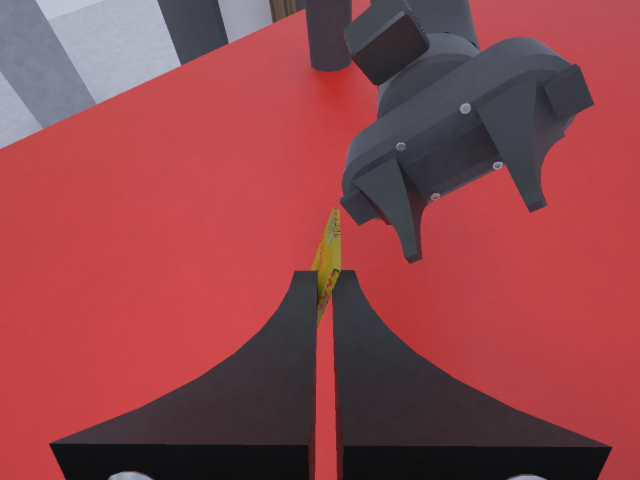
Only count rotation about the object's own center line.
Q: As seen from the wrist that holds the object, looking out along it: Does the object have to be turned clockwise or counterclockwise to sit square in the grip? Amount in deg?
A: 18 deg counterclockwise

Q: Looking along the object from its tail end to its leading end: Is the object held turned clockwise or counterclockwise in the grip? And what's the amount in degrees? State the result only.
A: 18 deg clockwise

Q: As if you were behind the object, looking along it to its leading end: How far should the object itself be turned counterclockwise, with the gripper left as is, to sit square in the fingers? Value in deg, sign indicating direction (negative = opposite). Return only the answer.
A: 18
